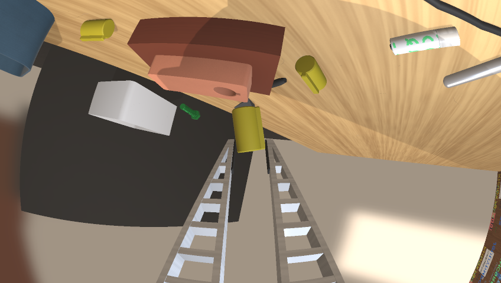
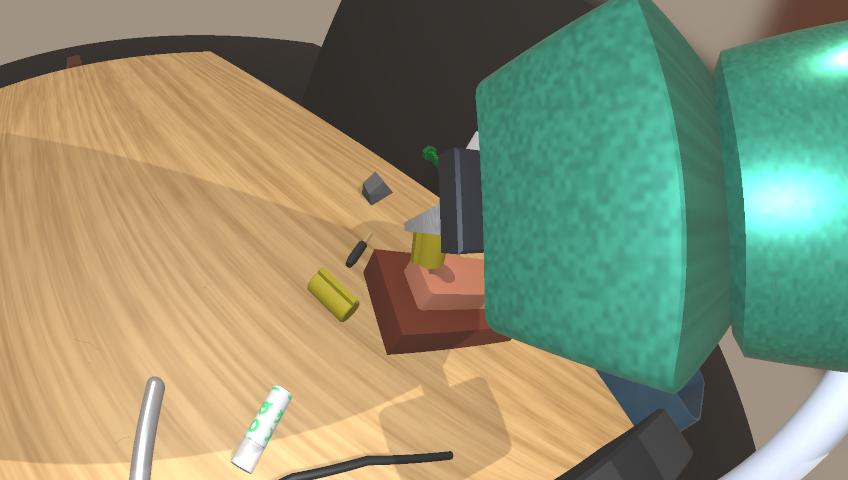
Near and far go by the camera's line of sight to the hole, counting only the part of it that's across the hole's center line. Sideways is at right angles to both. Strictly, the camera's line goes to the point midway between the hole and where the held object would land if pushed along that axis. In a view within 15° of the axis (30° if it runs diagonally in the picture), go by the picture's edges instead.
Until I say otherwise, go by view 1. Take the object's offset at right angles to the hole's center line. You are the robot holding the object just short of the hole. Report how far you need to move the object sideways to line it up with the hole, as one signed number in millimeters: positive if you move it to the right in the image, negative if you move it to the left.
-15.9 mm
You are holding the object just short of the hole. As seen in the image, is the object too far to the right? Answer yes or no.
Yes
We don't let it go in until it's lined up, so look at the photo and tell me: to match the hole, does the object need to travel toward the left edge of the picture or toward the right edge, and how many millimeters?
Toward the left edge, 15.9 mm
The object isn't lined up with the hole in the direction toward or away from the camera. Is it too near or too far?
Too near
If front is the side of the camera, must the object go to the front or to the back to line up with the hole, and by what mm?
To the back, 3.0 mm.
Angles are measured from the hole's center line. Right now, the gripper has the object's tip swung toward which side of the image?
Left
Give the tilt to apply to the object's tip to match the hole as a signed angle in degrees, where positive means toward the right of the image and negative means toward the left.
+20°
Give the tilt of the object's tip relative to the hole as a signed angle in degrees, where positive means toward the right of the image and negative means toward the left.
-20°
